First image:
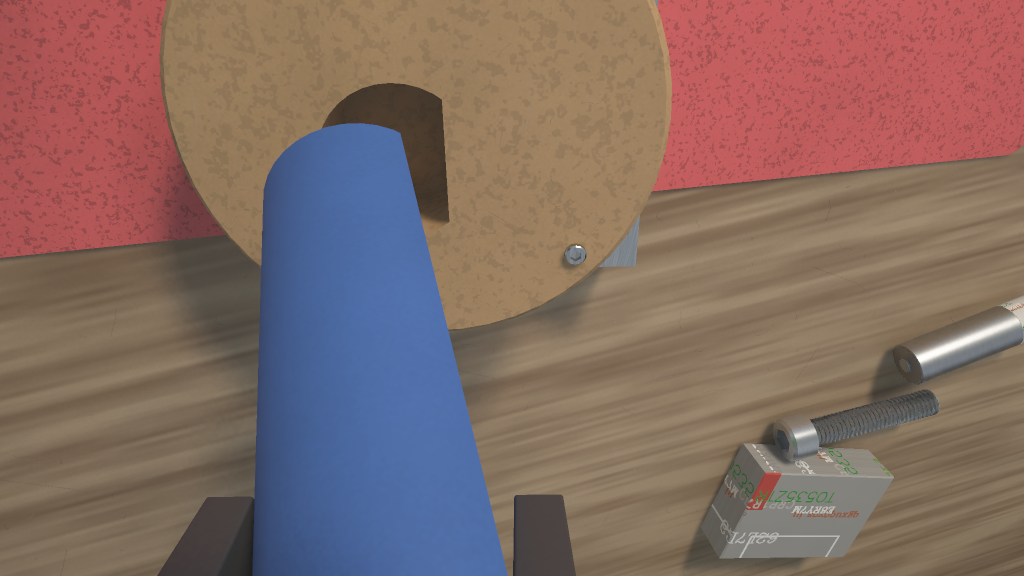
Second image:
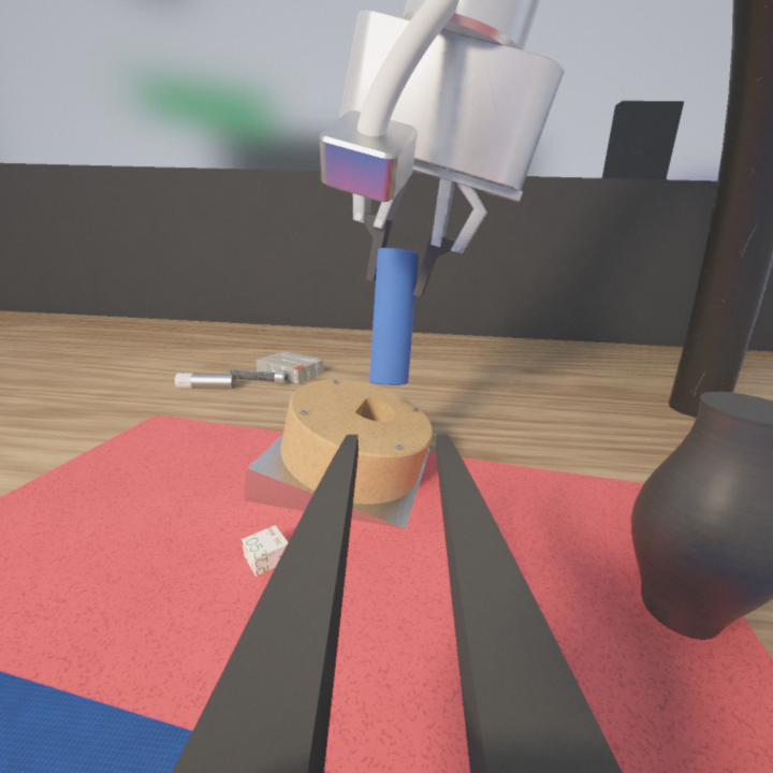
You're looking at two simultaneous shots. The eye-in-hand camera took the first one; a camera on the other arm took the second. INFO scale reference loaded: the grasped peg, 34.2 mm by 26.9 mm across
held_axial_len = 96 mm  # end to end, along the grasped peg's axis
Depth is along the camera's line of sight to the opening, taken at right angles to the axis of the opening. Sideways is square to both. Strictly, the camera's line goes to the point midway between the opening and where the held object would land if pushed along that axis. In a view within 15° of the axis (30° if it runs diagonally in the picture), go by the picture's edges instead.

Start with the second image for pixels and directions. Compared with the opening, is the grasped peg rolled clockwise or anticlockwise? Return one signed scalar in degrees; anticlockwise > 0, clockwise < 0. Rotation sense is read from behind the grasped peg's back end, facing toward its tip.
1
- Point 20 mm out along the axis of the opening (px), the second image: [379, 387]
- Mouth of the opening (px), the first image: [397, 164]
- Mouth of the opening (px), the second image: [373, 409]
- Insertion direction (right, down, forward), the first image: [0.01, -0.50, 0.87]
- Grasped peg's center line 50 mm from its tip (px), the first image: [384, 399]
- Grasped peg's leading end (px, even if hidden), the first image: [356, 200]
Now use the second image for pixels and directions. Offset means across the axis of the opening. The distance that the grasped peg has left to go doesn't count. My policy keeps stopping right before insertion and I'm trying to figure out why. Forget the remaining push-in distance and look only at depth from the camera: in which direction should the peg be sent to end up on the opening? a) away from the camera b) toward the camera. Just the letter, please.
a
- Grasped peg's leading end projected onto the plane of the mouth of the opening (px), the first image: [380, 153]
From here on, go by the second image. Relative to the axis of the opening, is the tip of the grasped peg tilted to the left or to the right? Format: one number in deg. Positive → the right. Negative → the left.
12
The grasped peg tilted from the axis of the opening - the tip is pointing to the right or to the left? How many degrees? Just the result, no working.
Right, 12°
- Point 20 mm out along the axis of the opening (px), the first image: [383, 198]
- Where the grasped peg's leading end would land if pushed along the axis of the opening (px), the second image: [377, 412]
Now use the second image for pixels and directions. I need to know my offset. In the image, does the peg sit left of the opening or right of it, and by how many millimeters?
Right of it, 3.4 mm
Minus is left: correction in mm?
-3.4 mm
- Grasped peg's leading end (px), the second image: [385, 381]
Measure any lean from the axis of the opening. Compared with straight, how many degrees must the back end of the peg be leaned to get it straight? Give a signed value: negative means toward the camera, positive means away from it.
-15°
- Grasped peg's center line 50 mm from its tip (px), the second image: [390, 315]
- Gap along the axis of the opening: 27.0 mm
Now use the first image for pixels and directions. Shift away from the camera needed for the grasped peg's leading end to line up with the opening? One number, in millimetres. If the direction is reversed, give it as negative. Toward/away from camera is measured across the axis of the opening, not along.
0.4
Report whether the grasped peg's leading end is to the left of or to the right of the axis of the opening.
Left
